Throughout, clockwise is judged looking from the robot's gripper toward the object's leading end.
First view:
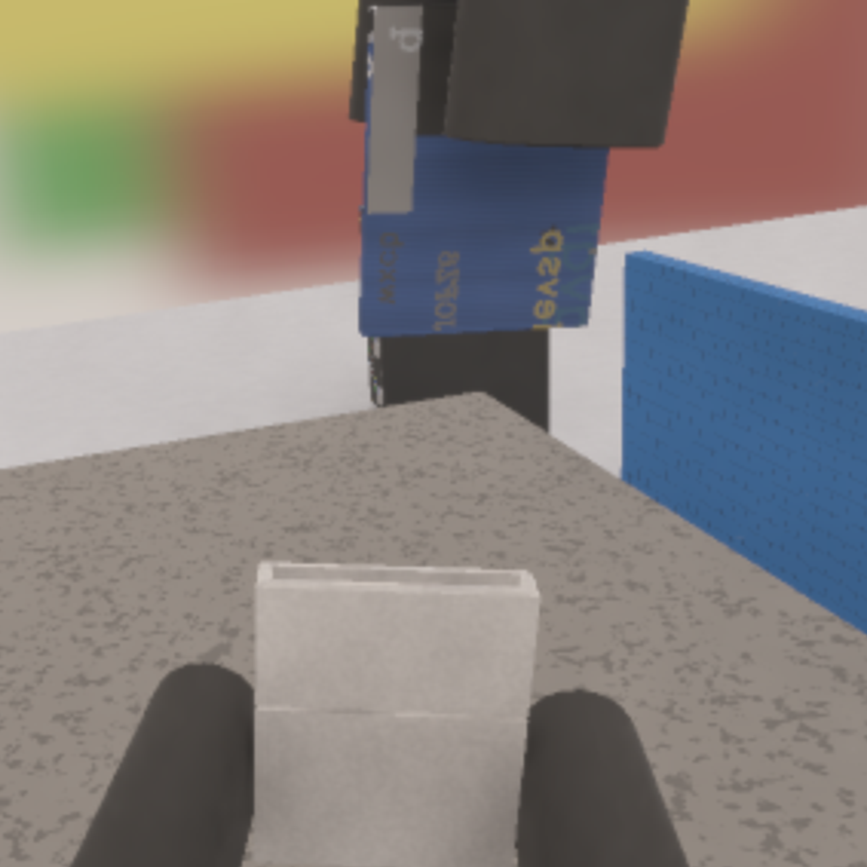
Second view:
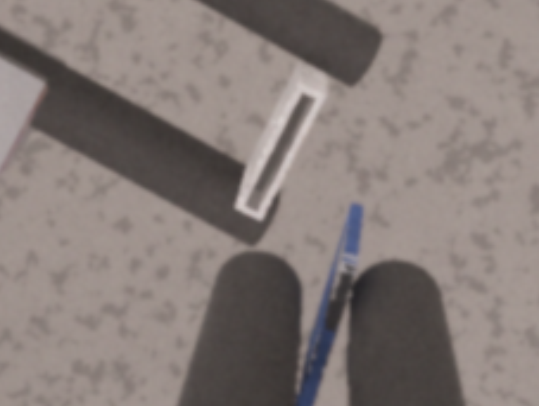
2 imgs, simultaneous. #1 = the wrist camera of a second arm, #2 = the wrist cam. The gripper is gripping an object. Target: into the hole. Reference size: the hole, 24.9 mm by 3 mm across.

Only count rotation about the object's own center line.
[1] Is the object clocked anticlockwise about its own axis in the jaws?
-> No
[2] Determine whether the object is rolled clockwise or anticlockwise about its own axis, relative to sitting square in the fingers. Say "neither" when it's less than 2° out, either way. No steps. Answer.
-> Clockwise
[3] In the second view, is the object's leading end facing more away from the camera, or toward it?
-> Away
